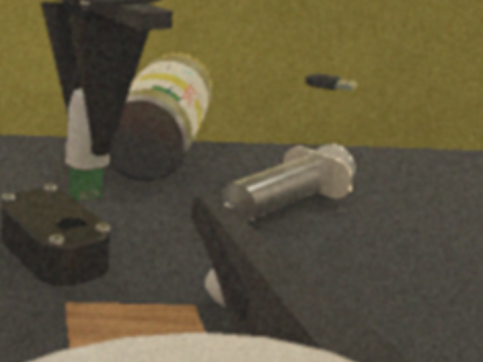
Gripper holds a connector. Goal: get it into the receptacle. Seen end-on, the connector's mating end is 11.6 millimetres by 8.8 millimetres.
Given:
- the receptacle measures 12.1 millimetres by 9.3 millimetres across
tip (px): (85, 196)
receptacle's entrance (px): (71, 224)
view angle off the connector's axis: 64 degrees

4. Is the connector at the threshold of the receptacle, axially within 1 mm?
no
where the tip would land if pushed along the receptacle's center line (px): (84, 220)

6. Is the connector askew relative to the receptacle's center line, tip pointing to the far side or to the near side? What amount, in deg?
far side, 2 degrees

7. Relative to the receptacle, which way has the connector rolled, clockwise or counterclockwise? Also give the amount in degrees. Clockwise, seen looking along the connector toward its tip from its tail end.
Hard to tell from this view: probably between 16 degrees clockwise and 18 degrees counterclockwise. A closer look or another angle would help.

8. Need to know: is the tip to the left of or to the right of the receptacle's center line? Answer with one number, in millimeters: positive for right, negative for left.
+5.3

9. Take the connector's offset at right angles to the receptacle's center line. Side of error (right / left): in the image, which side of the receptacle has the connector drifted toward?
Right

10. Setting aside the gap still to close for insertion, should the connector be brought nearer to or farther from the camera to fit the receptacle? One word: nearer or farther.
nearer
